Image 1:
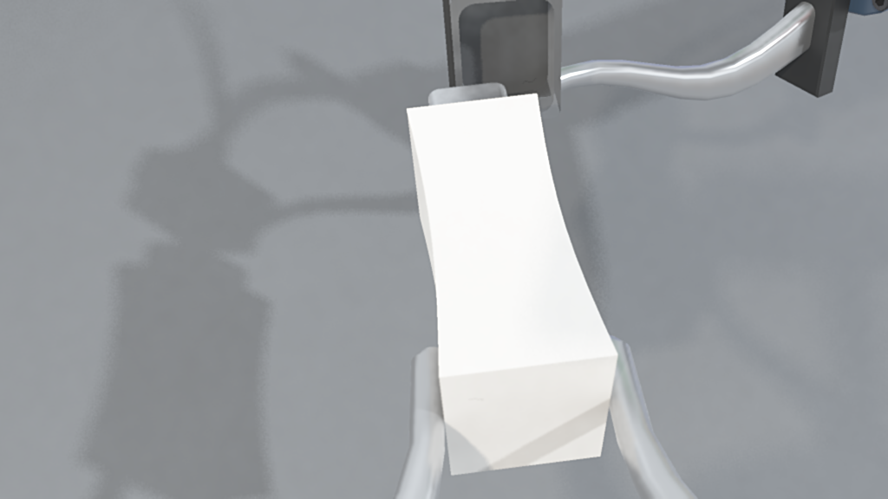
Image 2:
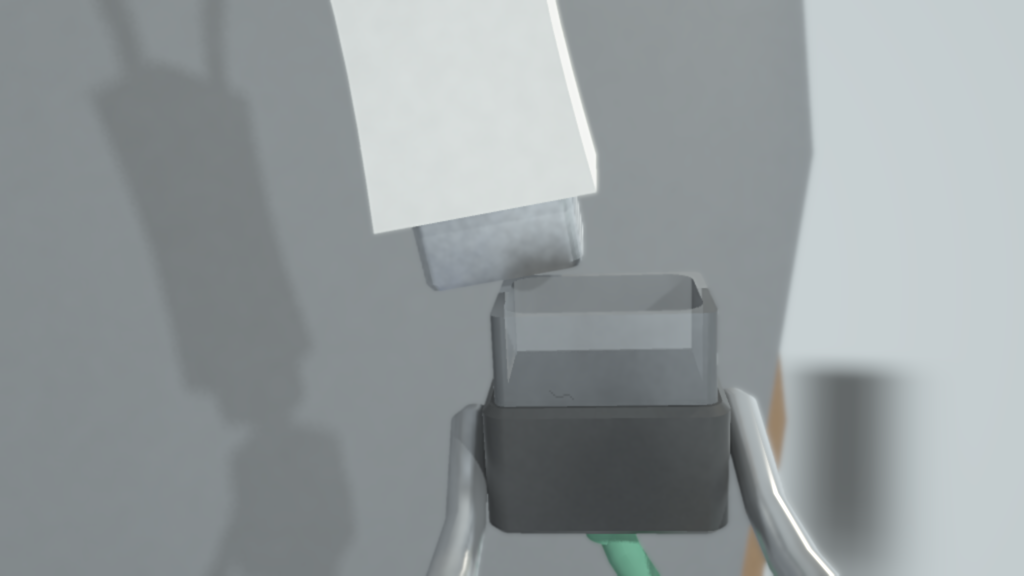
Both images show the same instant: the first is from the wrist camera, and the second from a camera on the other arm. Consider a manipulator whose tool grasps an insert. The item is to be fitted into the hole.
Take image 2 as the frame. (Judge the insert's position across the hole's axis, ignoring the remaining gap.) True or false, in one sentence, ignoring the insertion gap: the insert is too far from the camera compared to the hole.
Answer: True, it is too far from the camera.
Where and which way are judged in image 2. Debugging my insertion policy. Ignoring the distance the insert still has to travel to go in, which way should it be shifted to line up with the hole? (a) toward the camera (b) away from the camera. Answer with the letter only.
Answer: a
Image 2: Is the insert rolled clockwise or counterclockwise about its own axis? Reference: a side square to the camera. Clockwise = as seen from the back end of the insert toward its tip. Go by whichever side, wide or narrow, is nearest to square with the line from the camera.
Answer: Clockwise
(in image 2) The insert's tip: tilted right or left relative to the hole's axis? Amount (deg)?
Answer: 9 deg right
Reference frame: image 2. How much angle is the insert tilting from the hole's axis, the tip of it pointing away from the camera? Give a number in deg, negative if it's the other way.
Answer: 4
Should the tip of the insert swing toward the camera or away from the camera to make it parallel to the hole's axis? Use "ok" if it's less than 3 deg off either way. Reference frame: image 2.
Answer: Toward
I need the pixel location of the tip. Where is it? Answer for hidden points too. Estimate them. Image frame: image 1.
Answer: [468, 126]
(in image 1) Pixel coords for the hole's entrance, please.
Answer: [507, 61]
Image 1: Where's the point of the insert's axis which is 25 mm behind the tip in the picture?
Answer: [485, 214]
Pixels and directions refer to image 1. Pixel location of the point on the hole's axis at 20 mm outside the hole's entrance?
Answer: [516, 112]
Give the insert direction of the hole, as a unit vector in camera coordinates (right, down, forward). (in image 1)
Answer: [-0.01, -0.62, 0.78]
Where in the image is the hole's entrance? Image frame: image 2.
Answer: [602, 292]
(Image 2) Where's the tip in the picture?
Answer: [509, 263]
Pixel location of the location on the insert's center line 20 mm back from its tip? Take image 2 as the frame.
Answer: [476, 116]
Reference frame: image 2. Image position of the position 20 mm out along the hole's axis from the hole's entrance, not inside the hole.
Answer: [598, 130]
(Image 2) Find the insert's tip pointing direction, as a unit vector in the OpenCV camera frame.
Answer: [0.21, 0.93, 0.30]
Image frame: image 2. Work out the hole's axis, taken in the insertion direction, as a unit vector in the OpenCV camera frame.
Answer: [0.05, 0.97, 0.25]
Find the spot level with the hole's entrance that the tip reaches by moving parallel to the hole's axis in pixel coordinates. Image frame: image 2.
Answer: [509, 278]
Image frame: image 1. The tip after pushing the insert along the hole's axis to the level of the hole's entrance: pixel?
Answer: [467, 121]
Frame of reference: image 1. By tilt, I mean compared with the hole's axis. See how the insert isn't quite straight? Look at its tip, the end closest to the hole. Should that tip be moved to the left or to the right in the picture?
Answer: Right
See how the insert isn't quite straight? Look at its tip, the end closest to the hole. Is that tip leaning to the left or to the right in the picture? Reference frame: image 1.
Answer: Left
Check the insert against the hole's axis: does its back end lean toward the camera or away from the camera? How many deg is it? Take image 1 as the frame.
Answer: 9 deg away
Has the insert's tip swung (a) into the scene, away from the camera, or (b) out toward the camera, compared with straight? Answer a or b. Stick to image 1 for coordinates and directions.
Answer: b
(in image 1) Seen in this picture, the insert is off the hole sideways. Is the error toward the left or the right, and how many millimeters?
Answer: Toward the left, 9.2 mm
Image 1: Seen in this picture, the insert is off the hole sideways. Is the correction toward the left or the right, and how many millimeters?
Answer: Toward the right, 9.2 mm
